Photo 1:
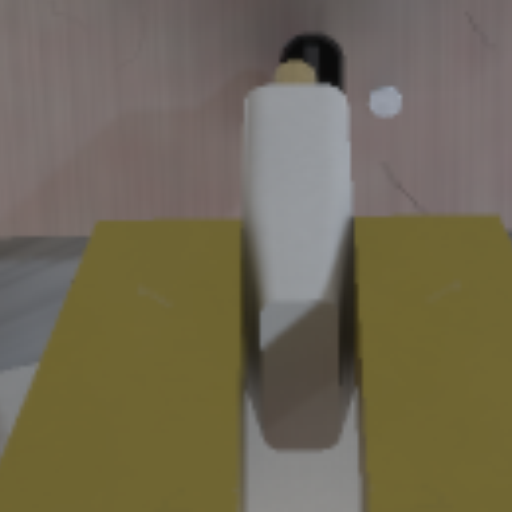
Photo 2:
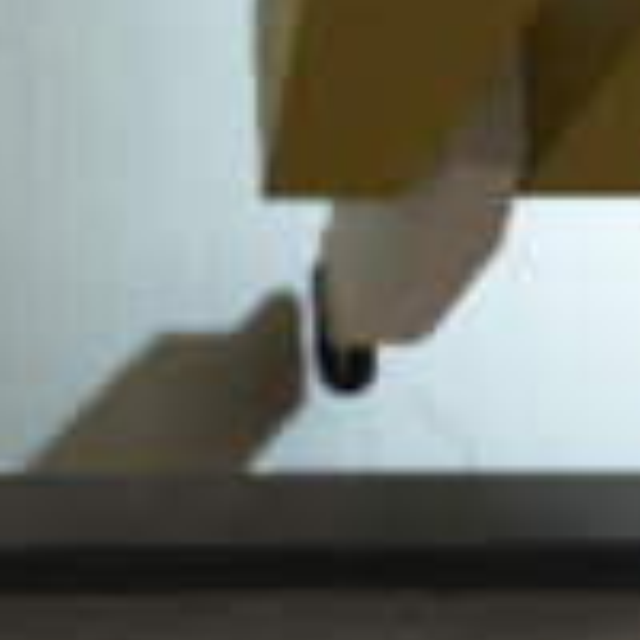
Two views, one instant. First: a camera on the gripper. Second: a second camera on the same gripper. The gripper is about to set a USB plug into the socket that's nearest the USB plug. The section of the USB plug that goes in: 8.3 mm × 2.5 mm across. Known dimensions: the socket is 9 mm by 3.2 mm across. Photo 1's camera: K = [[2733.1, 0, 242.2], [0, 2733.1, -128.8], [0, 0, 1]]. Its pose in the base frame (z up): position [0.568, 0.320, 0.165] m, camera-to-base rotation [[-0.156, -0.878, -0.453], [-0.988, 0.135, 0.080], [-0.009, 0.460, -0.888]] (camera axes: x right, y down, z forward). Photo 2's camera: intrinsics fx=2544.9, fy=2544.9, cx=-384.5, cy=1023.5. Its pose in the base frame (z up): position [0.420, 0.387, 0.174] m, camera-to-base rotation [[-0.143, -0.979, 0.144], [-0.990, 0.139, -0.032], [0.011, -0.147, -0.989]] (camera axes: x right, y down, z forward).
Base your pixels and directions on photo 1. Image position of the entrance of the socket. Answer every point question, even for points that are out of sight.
(312, 101)
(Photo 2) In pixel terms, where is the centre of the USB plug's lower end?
(342, 286)
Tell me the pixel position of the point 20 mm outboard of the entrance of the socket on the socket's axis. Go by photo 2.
(451, 169)
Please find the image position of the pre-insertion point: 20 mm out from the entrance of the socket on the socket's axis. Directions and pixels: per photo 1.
(317, 297)
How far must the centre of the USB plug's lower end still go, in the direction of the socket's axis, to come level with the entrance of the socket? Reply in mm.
3.3 mm
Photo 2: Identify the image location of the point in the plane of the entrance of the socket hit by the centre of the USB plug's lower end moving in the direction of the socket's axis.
(326, 309)
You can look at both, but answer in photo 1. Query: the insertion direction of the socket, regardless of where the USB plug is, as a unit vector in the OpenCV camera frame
[0.01, -0.46, 0.89]
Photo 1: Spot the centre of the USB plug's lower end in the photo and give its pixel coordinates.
(295, 117)
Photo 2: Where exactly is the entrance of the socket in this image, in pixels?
(344, 322)
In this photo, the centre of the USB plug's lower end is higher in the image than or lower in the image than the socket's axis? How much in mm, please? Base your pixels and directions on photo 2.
0.9 mm higher
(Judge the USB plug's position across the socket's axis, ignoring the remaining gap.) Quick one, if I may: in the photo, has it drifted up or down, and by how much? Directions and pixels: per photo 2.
Up, 0.9 mm
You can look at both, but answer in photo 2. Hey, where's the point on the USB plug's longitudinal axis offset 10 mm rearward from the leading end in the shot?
(393, 210)
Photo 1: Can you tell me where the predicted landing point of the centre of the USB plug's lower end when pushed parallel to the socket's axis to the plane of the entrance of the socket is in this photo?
(295, 88)
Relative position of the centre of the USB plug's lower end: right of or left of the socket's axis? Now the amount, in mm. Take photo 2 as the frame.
1.1 mm left
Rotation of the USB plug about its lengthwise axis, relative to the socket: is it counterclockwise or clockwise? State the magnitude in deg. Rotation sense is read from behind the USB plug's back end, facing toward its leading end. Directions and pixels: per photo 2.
0.0°
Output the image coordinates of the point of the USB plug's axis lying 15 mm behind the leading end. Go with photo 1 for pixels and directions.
(298, 265)
